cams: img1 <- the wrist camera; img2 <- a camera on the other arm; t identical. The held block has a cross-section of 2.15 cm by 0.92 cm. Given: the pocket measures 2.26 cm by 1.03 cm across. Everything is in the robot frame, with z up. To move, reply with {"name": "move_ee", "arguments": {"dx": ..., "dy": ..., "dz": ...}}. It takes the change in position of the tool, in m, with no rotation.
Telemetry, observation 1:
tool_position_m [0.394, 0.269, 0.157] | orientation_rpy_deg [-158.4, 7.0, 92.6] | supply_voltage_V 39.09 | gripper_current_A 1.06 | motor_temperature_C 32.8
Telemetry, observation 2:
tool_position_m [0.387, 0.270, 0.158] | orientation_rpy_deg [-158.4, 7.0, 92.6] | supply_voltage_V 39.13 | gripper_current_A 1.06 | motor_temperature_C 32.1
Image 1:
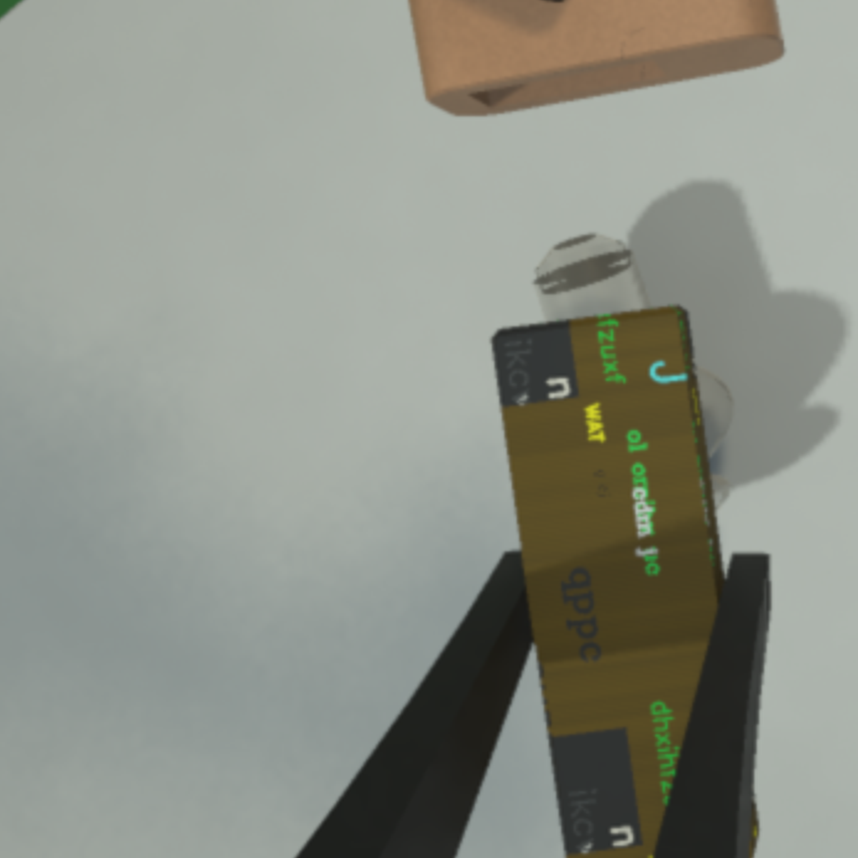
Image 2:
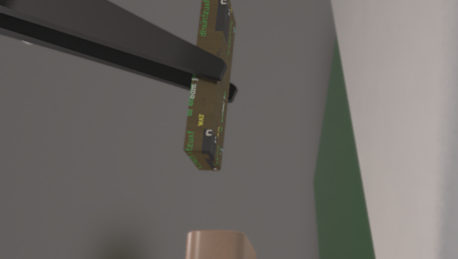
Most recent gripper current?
1.06 A

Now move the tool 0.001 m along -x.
{"name": "move_ee", "arguments": {"dx": -0.001, "dy": 0.000, "dz": 0.000}}
